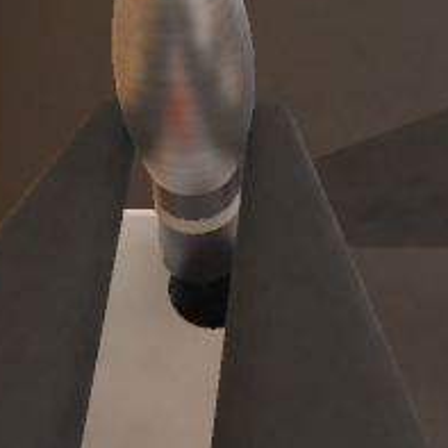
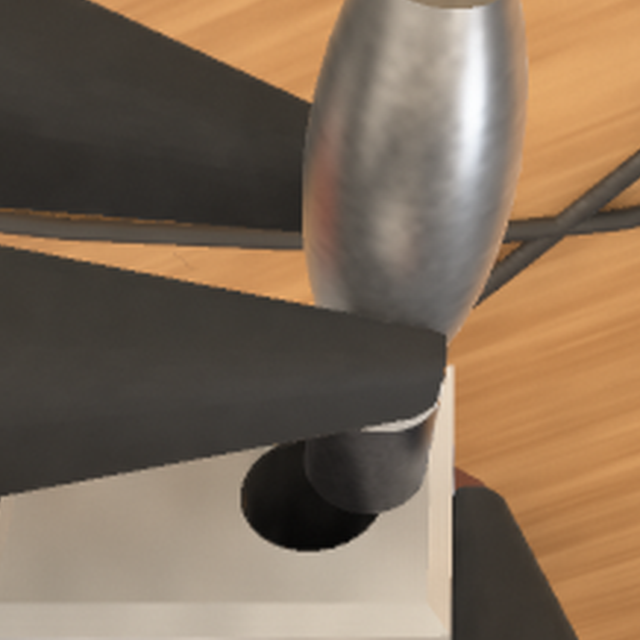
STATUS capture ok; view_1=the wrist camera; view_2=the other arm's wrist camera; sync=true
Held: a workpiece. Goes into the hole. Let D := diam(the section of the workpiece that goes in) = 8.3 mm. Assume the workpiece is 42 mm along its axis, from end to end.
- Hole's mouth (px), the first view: [216, 284]
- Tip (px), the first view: [202, 251]
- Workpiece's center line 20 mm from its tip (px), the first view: [190, 126]
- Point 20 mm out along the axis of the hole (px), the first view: [201, 185]
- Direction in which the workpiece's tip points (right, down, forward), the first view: [-0.07, 0.71, 0.70]
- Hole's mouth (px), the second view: [313, 492]
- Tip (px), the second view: [365, 466]
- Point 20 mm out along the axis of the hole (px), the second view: [295, 284]
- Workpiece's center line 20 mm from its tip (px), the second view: [396, 261]
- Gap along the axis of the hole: 0.07 cm
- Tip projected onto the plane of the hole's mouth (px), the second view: [365, 472]
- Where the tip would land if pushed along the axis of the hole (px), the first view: [203, 254]
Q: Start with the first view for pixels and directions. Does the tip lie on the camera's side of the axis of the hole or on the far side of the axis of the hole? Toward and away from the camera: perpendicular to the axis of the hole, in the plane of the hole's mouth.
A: Far side
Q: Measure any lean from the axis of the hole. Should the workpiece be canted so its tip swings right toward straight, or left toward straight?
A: Right
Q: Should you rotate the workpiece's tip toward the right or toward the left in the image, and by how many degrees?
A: Toward the right, 2.2°
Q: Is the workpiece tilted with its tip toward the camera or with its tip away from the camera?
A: It's tilted 7.0° with its tip toward the camera.
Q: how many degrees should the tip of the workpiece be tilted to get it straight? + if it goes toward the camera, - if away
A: -7.0°
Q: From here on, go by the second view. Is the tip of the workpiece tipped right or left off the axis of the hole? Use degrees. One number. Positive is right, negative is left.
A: -7.2
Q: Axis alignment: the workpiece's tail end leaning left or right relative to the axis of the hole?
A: Right
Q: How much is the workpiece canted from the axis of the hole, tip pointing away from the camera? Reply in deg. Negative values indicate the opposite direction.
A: 1.3
